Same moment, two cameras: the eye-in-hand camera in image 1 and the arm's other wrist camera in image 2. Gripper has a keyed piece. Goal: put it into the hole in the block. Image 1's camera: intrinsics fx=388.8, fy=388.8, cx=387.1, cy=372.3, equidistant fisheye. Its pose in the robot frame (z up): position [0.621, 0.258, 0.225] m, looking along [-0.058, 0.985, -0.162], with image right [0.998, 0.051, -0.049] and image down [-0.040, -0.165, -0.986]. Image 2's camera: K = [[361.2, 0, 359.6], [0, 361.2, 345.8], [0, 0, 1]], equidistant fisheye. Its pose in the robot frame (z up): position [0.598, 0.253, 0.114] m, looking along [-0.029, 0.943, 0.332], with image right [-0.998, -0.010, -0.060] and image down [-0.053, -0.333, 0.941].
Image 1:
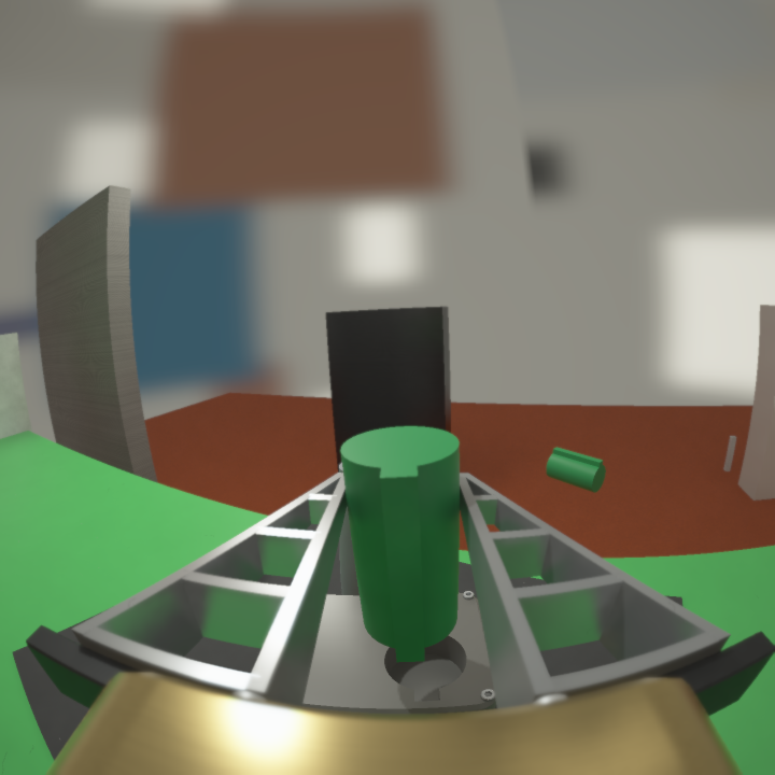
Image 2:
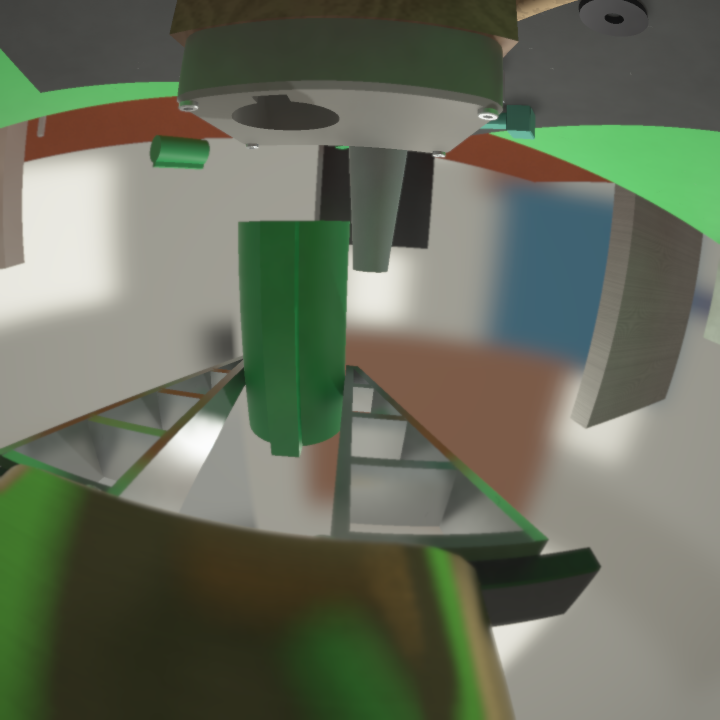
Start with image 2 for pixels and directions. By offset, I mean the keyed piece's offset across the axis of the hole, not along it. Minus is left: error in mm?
4.7 mm
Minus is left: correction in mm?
-4.7 mm
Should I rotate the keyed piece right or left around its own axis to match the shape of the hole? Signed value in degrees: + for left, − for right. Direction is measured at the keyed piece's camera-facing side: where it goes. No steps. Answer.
0
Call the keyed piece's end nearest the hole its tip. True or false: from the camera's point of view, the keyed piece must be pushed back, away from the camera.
True
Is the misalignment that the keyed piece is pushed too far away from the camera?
No
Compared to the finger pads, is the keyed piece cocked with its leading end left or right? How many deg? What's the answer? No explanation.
Left, 4 degrees
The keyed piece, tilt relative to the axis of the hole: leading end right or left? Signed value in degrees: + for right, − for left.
-1
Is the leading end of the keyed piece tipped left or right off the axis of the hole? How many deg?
Left, 1 degree
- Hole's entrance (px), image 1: (425, 659)
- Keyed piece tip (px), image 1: (410, 615)
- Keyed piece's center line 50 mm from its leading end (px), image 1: (403, 505)
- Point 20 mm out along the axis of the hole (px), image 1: (425, 631)
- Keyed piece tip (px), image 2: (293, 220)
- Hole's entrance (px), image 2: (285, 117)
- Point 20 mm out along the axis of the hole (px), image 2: (281, 173)
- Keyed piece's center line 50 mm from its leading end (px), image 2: (294, 367)
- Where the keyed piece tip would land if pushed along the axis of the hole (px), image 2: (300, 112)
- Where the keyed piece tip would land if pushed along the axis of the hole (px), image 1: (411, 669)
